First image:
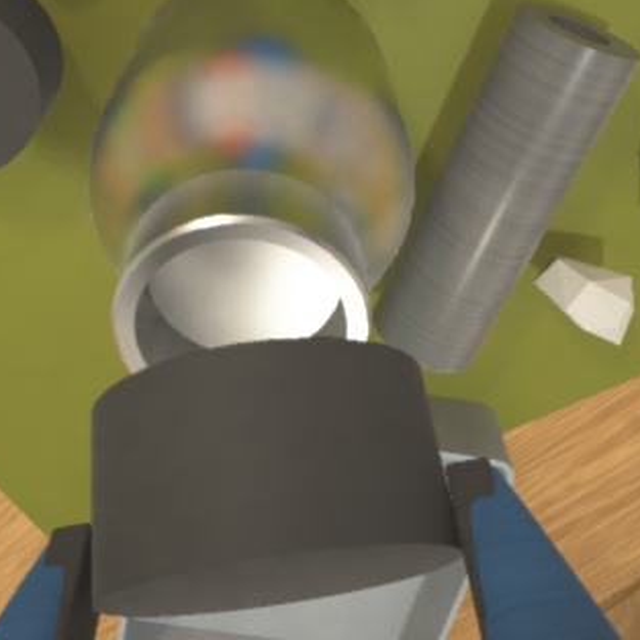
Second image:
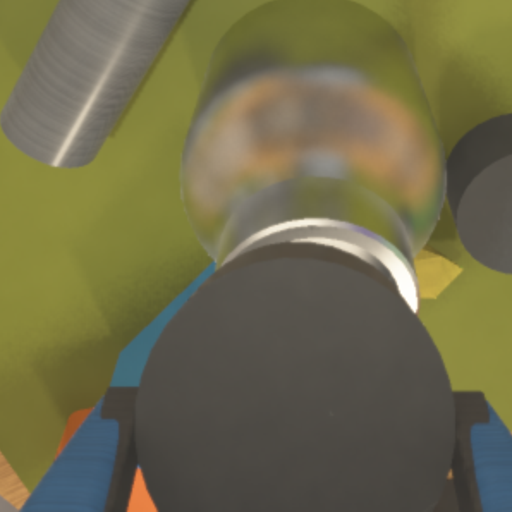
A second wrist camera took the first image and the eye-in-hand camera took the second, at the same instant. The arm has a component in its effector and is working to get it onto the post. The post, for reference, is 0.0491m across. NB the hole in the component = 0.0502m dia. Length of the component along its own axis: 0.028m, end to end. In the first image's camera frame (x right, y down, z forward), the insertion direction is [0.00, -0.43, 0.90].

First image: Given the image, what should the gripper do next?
Tilt the component's tail end 9 degrees to the left and 30 degrees toward the viewer, pivoting on its leading end. Shift the component 3.8 mm to the left and 1.3 mm away from the viewer. Then guide it straight on.
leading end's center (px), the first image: (259, 400)
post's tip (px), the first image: (241, 330)
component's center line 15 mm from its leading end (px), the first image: (270, 495)
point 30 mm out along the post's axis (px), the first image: (232, 452)
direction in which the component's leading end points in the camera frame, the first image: [-0.13, -0.82, 0.55]
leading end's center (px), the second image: (297, 374)
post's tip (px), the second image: (315, 308)
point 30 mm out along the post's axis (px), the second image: (317, 416)
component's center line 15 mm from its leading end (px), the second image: (296, 397)
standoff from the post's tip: 19.5 mm
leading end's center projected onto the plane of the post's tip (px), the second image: (298, 308)
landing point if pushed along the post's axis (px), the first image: (261, 326)
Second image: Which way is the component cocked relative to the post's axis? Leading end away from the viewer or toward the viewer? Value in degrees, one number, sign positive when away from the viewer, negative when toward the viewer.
31
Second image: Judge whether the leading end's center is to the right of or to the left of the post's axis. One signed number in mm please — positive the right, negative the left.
-4.0
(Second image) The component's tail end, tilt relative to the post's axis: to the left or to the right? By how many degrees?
0 degrees
